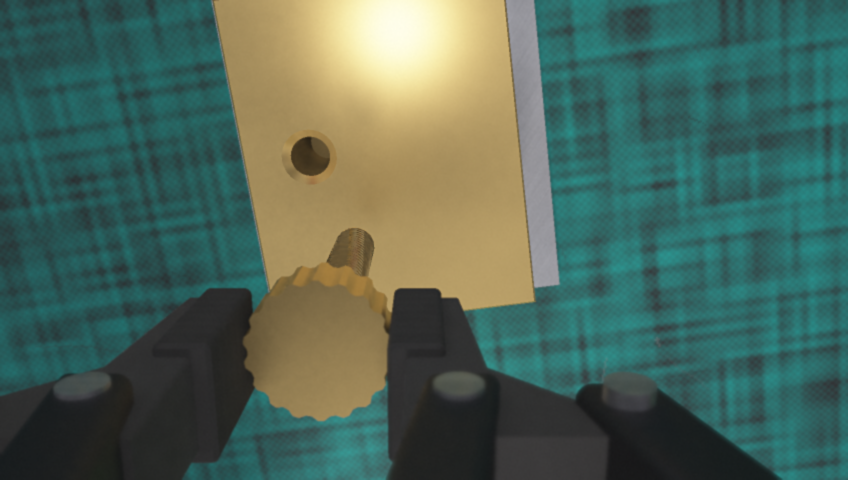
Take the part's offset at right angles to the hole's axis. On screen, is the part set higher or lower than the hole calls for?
lower
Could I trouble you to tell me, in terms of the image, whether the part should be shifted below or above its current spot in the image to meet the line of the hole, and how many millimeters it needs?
Above, 15 mm
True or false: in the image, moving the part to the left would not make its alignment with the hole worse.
True
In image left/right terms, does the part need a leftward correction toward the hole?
Yes
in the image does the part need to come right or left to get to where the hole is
left
